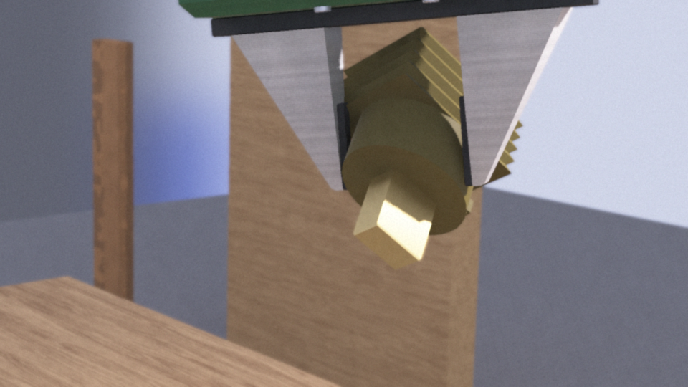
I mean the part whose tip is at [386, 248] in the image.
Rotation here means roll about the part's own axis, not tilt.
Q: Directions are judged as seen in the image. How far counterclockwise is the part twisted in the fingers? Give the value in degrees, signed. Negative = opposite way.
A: +28
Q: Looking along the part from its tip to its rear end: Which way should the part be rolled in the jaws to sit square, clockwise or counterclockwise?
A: Clockwise
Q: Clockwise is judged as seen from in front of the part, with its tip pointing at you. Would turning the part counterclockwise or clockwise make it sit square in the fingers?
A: Clockwise
